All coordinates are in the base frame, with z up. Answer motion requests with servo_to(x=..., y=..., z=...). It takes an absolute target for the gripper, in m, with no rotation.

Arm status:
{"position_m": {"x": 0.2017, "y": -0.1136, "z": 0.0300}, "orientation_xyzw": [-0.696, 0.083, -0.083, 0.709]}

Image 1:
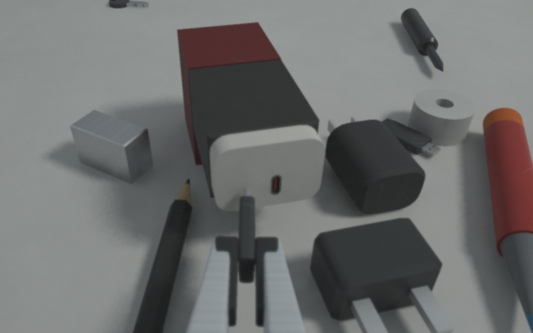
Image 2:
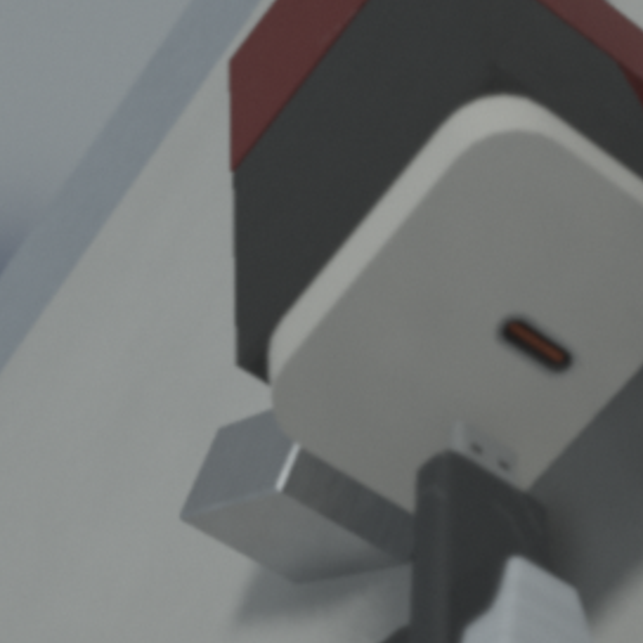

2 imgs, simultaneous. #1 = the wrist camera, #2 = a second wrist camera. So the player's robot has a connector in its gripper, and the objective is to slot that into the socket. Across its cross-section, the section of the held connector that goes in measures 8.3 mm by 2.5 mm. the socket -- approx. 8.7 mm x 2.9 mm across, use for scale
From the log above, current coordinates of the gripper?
{"x": 0.2017, "y": -0.1136, "z": 0.0300}
